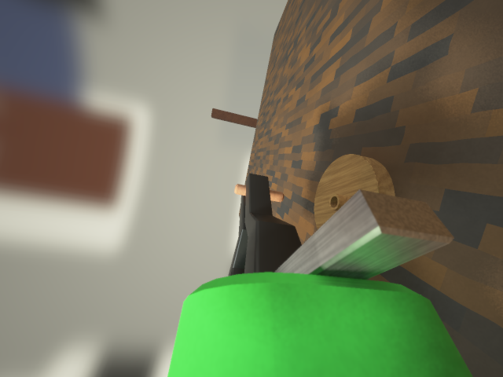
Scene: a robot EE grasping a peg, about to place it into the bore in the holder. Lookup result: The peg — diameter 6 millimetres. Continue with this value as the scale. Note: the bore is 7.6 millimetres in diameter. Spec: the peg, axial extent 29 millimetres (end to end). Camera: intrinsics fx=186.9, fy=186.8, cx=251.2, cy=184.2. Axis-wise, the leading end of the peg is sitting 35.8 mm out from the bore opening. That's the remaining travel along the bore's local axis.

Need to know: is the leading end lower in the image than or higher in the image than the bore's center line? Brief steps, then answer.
Leading end at [282, 197], bore at [333, 202]
Gap along the axis ≈ 35.8 mm
Pushed straight in, it lands at [336, 206]
Its miss has a component of 4.4 px toward the bottom of the picture
Scale that way ≈ 1.57 px/mm
Offset = 4.4 / 1.57 = 2.8 mm
Answer: Lower
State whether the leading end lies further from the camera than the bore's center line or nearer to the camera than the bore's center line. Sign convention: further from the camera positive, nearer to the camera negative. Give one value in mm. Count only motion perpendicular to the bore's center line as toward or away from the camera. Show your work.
Leading end at [282, 197], bore at [333, 202]
Gap along the axis ≈ 35.8 mm
Pushed straight in, it lands at [336, 206]
Its miss has a component of 3.3 px nearer to the camera
Scale that way ≈ 0.97 px/mm
Offset = 3.3 / 0.97 = 3.4 mm
Answer: -3.4
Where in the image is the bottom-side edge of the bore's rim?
[333, 207]
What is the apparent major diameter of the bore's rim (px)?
12 px
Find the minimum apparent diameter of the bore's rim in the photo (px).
7 px
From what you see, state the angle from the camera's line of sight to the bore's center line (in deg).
56°
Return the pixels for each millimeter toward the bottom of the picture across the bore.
1.5
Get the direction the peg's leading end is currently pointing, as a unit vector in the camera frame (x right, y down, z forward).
[0.97, 0.19, 0.13]
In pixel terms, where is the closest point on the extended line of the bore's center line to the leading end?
[281, 192]
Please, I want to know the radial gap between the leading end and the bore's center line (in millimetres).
4.4 mm
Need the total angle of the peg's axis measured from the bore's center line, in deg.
2°
